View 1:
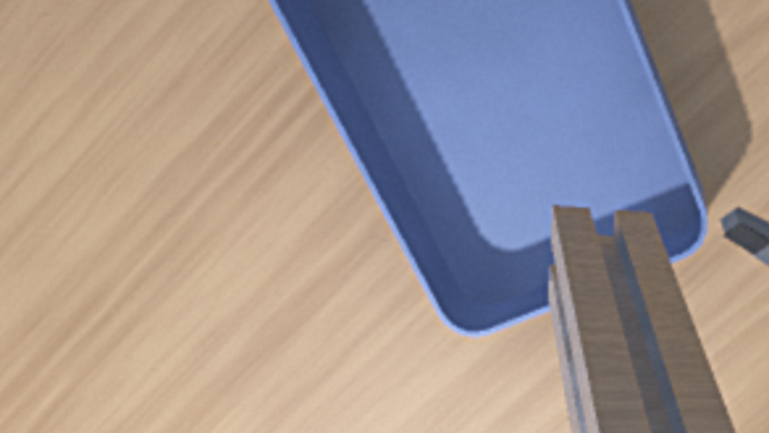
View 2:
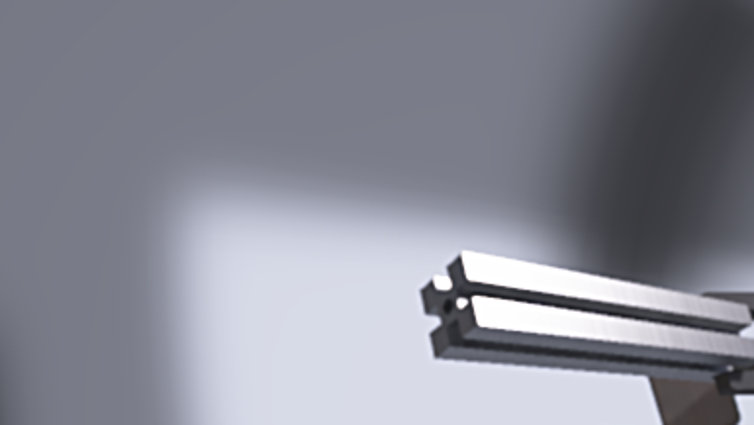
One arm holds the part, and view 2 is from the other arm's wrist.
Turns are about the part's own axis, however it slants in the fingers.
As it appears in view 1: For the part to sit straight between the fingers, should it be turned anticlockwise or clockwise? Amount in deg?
Anticlockwise, 5°
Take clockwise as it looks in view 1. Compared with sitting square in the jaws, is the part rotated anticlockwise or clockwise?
Clockwise
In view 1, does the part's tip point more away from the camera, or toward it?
Away
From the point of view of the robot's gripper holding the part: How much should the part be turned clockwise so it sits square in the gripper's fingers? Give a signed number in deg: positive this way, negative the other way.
-5
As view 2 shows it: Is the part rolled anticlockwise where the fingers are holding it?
Yes
